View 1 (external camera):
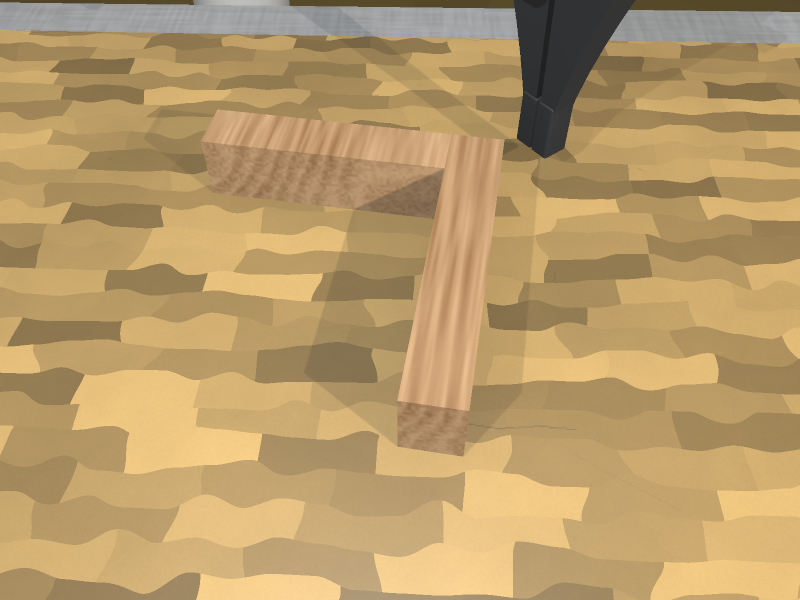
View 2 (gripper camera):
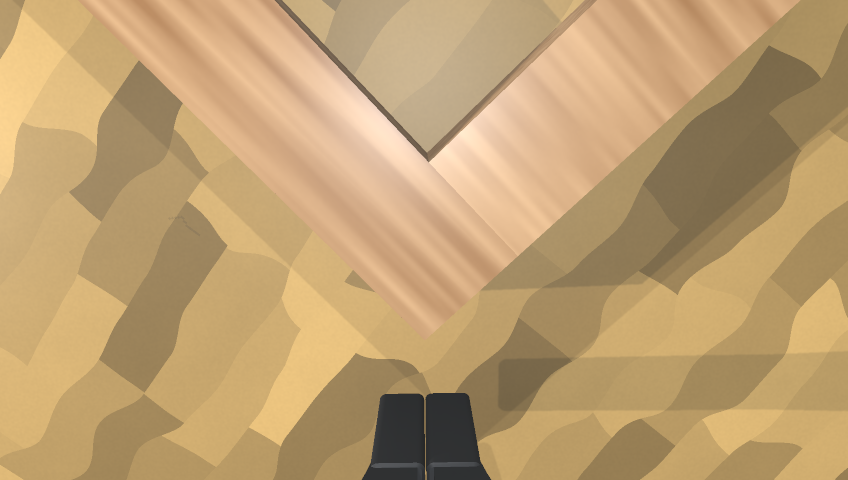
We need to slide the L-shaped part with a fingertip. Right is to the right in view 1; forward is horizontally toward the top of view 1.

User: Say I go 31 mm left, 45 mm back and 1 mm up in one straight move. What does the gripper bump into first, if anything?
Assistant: The L-shaped part
